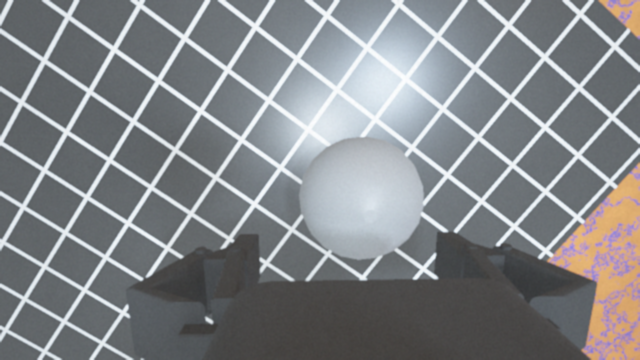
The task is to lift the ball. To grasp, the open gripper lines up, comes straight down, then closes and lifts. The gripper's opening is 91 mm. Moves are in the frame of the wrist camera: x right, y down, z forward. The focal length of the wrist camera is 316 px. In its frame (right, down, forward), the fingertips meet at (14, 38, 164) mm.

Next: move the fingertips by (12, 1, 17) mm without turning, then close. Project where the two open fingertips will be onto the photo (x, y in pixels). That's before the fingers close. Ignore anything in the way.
(286, 250) and (446, 248)

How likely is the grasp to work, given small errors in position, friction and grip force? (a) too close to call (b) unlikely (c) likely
b

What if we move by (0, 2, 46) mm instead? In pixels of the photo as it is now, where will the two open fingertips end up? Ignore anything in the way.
(273, 242) and (409, 240)

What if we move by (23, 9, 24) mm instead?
(306, 261) and (459, 259)

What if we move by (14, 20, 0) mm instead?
(286, 293) and (461, 290)
